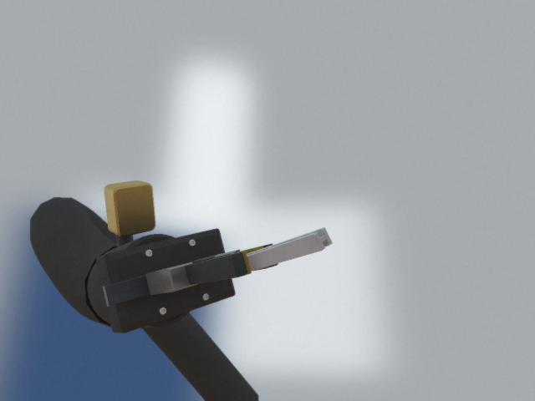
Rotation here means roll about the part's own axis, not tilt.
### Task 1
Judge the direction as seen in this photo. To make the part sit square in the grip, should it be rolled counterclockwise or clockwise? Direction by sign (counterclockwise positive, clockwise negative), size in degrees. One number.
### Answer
-13
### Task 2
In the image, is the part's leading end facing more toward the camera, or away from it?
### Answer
Toward
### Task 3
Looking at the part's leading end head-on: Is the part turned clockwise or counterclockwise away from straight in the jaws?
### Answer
Counterclockwise
